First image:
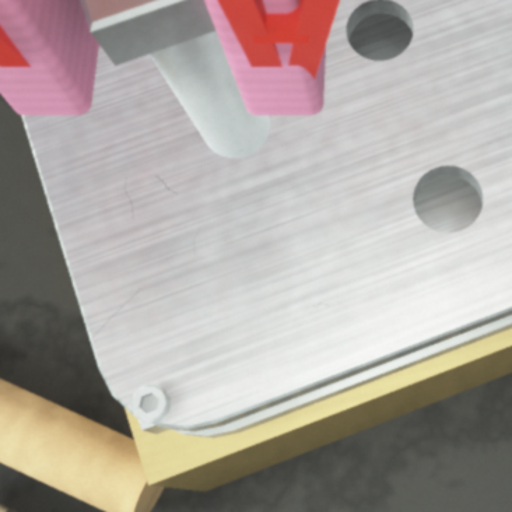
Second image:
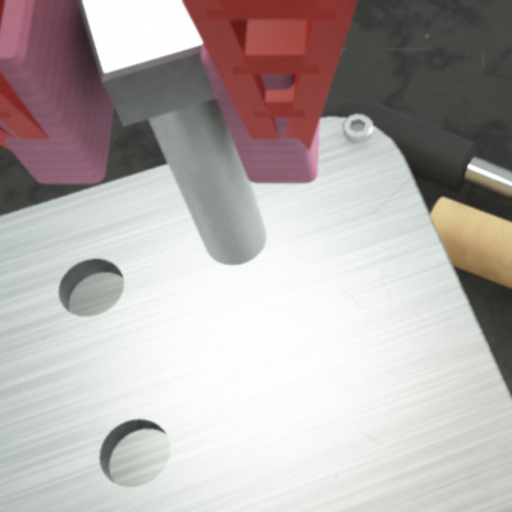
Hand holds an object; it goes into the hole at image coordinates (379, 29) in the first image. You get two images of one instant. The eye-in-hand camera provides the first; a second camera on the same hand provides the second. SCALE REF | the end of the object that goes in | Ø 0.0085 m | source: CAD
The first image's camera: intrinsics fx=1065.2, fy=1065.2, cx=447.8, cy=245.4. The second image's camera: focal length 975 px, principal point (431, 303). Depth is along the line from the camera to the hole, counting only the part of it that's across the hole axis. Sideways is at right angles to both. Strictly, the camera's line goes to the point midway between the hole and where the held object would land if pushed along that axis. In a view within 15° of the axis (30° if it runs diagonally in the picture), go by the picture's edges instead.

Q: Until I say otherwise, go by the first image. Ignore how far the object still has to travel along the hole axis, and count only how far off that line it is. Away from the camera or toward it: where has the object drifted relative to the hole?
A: Toward it
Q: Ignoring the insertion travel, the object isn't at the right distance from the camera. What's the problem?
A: It's too close to the camera.
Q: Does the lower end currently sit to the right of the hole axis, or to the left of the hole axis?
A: left
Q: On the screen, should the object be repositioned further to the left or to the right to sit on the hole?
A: It should be repositioned further to the right.
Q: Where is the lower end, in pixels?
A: (236, 126)
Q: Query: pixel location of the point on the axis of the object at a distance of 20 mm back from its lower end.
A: (200, 59)
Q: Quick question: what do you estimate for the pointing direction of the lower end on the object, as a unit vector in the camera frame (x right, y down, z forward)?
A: [0.00, 0.25, 0.97]
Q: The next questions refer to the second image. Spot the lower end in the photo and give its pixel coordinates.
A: (235, 237)
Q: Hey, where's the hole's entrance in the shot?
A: (134, 452)
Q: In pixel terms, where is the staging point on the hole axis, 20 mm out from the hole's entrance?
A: (90, 406)
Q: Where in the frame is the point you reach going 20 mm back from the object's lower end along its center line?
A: (203, 153)
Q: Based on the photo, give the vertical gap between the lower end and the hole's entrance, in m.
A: 0.021
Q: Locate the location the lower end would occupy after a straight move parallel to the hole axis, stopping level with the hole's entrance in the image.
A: (260, 305)
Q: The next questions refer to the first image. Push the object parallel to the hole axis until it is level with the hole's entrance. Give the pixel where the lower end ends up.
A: (264, 178)
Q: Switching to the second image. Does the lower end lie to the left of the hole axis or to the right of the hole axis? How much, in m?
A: 0.026 m right
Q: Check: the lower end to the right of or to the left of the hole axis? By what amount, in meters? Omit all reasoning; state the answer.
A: 0.026 m right
